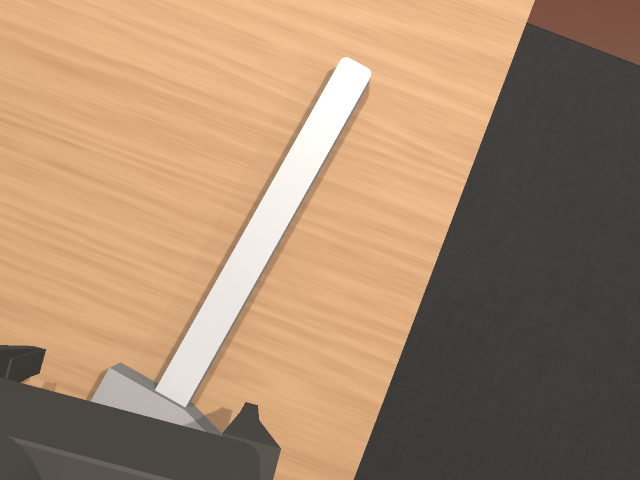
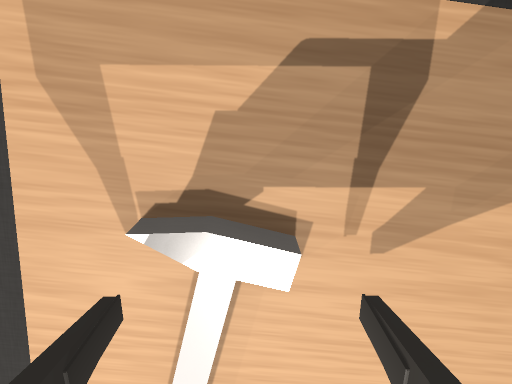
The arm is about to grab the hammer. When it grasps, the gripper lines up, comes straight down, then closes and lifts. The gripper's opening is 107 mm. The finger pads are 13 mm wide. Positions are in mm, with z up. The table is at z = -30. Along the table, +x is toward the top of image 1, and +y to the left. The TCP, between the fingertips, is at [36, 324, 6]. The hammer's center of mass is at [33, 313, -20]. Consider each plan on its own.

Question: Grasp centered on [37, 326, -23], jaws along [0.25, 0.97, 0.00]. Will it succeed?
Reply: Yes.

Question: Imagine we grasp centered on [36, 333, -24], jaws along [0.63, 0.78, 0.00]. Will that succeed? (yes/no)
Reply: no

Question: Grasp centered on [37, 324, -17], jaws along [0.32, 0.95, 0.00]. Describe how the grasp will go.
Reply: It's held firmly, and lifts cleanly.

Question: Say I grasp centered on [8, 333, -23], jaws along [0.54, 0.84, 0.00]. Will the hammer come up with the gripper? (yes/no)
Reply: no

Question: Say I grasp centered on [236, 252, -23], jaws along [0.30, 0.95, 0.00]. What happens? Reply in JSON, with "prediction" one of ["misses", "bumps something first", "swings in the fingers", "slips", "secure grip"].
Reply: {"prediction": "misses"}

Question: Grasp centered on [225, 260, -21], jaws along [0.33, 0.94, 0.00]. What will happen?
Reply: A finger hits the hammer on the way in.

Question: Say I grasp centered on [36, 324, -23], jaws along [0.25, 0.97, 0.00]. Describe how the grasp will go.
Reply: It's held firmly, and lifts cleanly.

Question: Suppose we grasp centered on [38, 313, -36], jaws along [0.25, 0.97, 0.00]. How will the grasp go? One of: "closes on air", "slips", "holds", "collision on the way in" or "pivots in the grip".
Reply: collision on the way in

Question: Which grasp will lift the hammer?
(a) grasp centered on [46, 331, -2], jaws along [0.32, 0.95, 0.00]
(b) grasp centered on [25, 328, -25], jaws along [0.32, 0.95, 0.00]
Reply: (b)
